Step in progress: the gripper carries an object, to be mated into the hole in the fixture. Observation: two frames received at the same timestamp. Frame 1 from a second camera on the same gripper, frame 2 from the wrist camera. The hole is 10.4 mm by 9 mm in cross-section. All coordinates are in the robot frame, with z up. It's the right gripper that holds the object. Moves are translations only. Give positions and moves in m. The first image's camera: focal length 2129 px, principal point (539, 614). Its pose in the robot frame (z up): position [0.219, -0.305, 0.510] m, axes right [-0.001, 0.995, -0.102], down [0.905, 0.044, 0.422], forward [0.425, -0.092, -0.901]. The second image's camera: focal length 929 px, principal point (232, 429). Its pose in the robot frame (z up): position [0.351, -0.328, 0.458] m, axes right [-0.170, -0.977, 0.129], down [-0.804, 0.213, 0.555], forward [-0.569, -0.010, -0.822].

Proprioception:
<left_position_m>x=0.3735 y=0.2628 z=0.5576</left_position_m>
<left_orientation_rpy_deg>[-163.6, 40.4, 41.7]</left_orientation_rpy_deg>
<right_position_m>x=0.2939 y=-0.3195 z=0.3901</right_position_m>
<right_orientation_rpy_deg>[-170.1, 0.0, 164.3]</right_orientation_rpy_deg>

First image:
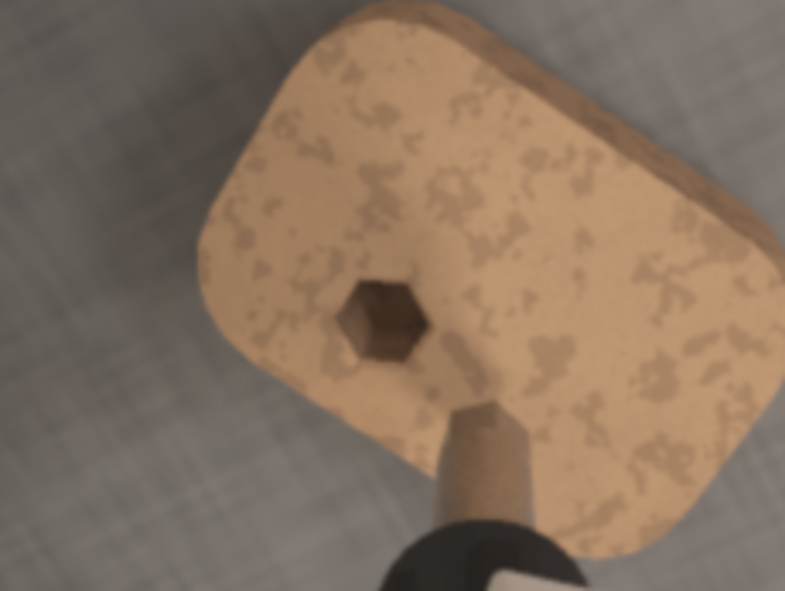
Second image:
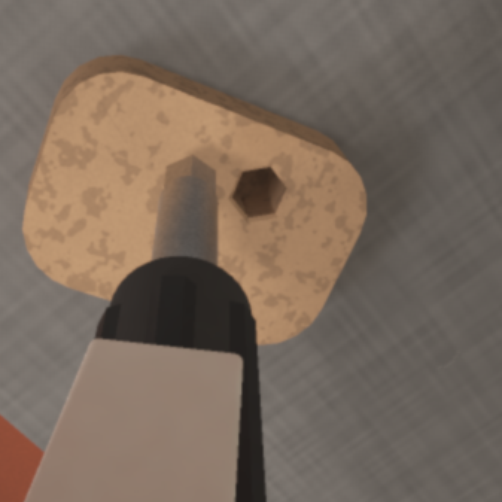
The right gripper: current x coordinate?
0.2939
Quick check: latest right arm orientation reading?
[-170.1, 0.0, 164.3]
